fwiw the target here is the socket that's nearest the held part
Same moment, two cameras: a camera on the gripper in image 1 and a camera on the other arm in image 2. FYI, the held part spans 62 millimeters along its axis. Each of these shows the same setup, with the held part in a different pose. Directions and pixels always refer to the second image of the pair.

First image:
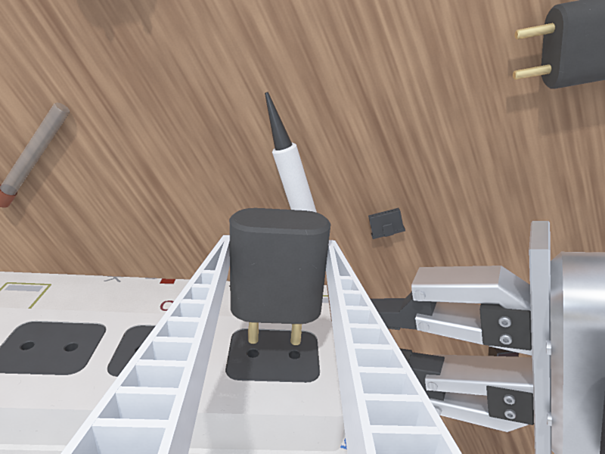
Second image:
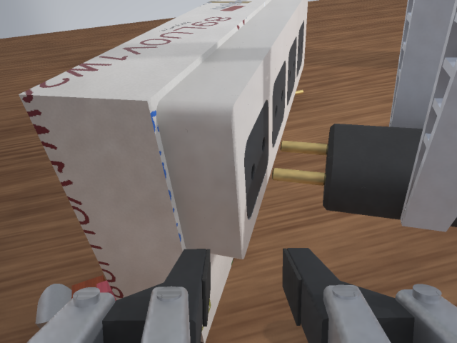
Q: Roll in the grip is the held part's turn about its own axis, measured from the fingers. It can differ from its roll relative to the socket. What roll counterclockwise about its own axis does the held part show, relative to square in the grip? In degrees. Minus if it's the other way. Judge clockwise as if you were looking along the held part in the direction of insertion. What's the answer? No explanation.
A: 0.0
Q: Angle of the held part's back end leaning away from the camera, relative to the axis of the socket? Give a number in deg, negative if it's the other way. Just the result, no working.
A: 0.0
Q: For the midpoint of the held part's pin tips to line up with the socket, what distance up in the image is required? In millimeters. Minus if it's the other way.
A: 0.0
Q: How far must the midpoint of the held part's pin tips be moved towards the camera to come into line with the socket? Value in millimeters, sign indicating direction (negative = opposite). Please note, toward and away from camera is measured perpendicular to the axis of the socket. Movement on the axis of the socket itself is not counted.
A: 0.0
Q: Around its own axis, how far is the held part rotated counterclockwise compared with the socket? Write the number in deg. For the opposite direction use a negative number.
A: 0.0
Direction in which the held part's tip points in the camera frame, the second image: [-0.96, -0.10, 0.27]
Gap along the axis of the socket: 6.9 mm

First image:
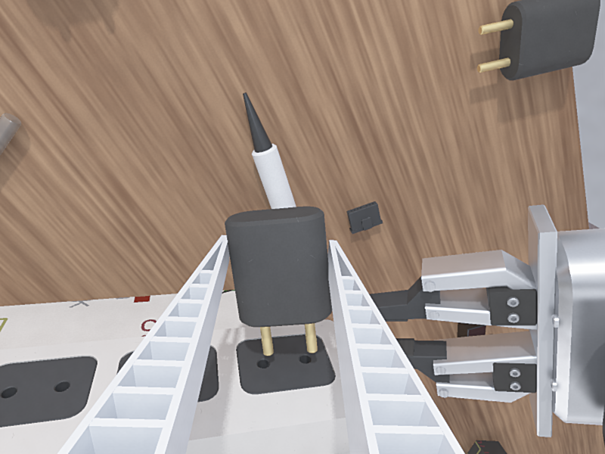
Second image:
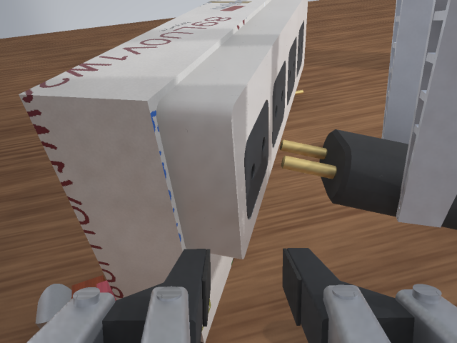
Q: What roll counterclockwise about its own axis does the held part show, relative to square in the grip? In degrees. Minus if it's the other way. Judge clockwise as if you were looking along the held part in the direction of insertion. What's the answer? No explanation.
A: -4.5
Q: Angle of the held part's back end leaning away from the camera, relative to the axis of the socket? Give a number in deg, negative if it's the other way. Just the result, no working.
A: +12.6
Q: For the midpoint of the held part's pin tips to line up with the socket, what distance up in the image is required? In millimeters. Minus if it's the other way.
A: -2.5
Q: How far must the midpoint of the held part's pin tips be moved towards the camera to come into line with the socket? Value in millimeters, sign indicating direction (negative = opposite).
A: -3.4
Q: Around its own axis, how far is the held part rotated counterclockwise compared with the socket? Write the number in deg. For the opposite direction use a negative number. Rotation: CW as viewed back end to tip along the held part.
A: -14.8
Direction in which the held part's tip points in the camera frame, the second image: [-0.98, -0.21, 0.05]
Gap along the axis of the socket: 8.7 mm

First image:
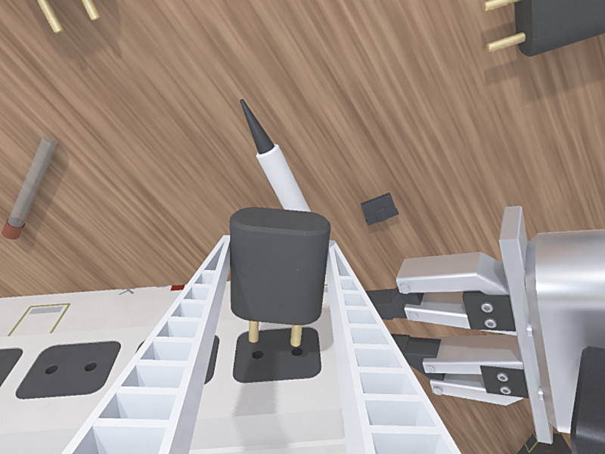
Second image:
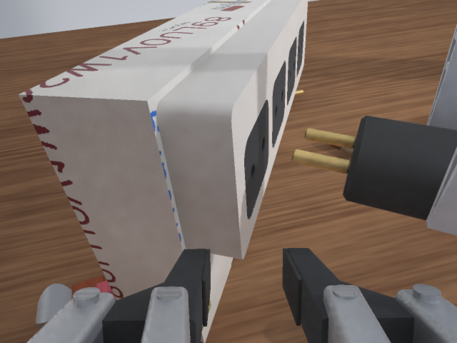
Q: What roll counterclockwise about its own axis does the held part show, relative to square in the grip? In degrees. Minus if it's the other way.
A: -4.8
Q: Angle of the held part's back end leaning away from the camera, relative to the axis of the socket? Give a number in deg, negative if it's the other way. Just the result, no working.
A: -4.5
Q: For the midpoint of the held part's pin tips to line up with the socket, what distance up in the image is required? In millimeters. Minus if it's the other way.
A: -6.2
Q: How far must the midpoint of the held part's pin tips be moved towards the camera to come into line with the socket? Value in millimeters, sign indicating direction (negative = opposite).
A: -4.1
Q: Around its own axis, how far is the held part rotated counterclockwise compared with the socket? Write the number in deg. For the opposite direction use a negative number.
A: -5.6
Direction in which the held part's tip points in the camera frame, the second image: [-0.91, -0.23, 0.33]
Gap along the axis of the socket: 14.9 mm

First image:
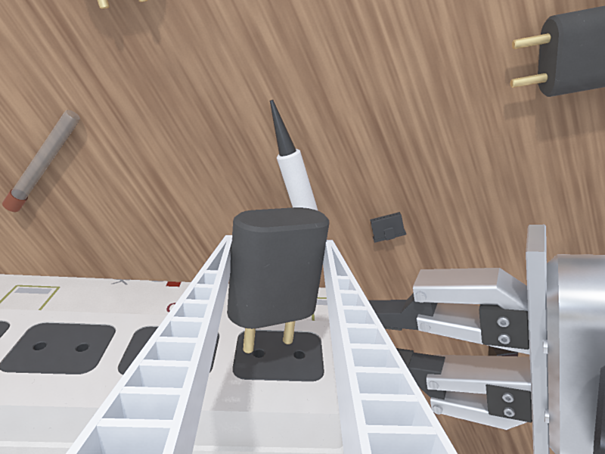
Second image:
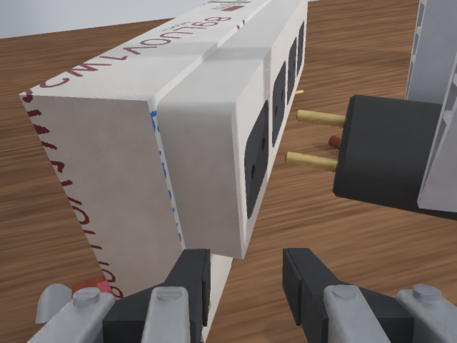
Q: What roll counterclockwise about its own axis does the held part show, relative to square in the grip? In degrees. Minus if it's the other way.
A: +25.5
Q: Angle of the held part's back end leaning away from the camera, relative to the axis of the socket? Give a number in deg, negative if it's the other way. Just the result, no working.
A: -1.0
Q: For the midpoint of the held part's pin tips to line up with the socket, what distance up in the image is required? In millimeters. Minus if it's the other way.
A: -9.0
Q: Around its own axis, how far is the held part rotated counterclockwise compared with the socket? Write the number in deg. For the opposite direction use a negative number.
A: +25.4
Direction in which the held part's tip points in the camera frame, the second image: [-0.94, -0.19, 0.28]
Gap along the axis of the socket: 11.3 mm
